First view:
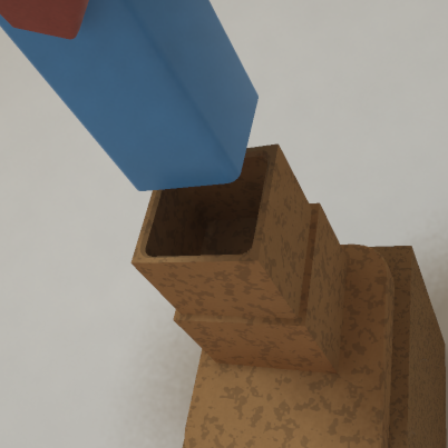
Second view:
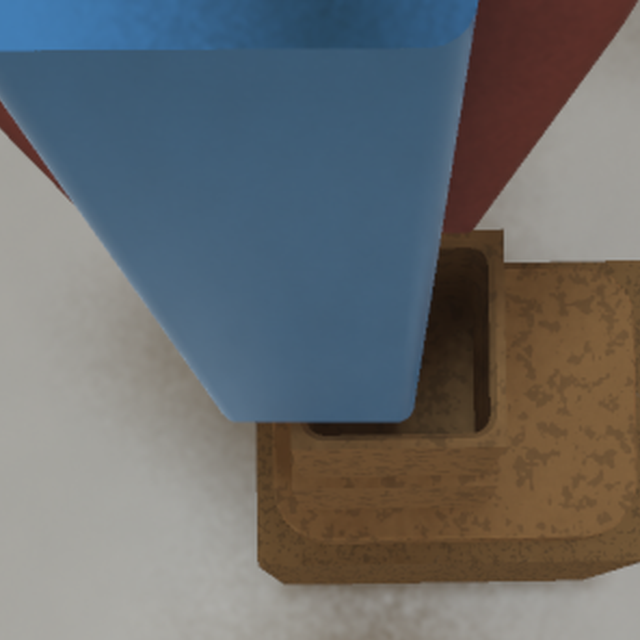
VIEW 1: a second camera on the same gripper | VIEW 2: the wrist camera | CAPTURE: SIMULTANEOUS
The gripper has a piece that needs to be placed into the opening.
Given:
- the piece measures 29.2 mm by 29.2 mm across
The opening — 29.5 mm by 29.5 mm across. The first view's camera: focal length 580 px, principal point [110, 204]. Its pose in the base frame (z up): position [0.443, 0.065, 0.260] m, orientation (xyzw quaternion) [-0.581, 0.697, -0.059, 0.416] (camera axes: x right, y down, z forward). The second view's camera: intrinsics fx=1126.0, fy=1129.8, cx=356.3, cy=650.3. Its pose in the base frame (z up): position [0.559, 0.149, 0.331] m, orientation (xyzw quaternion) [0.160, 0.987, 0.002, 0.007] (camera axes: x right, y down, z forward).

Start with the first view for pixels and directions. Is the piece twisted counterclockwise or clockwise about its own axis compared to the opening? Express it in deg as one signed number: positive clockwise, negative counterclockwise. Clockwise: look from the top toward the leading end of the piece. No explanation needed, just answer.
+1
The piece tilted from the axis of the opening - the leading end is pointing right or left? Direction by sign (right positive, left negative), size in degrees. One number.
0
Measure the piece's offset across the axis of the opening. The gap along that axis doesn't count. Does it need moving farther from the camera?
No.
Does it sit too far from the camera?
Yes.
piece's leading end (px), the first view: [196, 141]
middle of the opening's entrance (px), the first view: [203, 204]
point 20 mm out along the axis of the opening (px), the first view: [169, 155]
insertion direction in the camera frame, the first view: [0.51, 0.57, 0.65]
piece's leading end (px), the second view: [317, 324]
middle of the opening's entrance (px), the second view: [397, 340]
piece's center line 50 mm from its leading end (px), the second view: [291, 194]
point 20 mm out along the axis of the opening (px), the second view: [400, 301]
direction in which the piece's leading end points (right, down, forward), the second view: [0.02, -0.02, 1.00]
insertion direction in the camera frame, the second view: [0.01, -0.01, 1.00]
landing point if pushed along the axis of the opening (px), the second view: [320, 342]
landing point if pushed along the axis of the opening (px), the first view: [212, 166]
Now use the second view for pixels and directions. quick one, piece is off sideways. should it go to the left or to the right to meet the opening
to the right
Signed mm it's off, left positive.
12.2 mm
